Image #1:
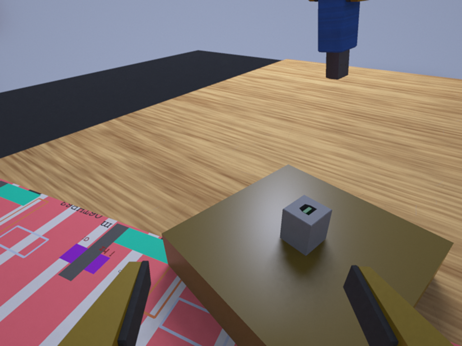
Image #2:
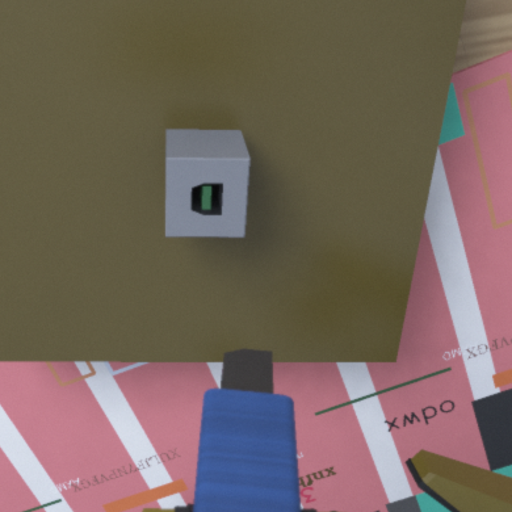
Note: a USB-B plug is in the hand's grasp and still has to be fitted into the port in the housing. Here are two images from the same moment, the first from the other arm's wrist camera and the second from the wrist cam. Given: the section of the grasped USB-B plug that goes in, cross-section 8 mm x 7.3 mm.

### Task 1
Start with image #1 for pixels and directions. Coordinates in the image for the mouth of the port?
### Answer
(307, 209)

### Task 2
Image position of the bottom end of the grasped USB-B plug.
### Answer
(336, 77)

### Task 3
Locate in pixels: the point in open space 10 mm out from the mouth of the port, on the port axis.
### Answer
(309, 196)

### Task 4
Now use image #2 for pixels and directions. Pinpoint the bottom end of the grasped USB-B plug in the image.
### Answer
(245, 368)

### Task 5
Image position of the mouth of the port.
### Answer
(206, 199)

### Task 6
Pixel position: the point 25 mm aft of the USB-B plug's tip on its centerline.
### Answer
(243, 495)

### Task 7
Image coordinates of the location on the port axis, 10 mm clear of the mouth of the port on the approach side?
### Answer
(209, 214)

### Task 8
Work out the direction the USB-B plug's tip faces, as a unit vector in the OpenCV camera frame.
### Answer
[0.07, -0.54, 0.84]

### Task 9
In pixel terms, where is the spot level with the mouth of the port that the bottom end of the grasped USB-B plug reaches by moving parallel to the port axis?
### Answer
(214, 187)

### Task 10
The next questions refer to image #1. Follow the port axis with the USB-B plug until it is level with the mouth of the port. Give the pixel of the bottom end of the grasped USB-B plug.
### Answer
(313, 208)

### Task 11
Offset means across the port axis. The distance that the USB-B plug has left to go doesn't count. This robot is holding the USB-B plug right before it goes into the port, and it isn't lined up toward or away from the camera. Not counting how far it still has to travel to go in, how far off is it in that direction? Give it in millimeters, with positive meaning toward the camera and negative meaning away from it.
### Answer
-2.0 mm

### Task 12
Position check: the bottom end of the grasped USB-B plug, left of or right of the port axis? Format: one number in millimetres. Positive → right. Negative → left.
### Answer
3.2

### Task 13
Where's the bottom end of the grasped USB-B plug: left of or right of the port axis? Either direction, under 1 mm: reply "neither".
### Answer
Right

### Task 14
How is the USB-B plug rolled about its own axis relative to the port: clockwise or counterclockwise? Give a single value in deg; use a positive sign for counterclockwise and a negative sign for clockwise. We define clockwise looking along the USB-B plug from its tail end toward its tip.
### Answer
-2.3

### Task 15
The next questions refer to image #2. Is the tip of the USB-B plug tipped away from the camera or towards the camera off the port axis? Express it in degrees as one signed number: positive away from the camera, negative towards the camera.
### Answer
-3.7

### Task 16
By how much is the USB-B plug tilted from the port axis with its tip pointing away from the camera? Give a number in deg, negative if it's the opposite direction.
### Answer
-3.7

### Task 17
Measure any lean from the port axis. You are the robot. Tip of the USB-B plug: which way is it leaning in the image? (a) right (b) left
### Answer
a

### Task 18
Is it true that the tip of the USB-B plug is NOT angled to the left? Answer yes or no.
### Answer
yes

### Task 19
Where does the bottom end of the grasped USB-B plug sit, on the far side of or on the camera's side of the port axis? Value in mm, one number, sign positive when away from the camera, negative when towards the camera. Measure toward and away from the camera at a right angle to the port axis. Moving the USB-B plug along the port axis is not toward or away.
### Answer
-2.9

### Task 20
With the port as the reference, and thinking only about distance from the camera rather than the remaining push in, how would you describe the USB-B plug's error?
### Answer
Closer to the camera than the target
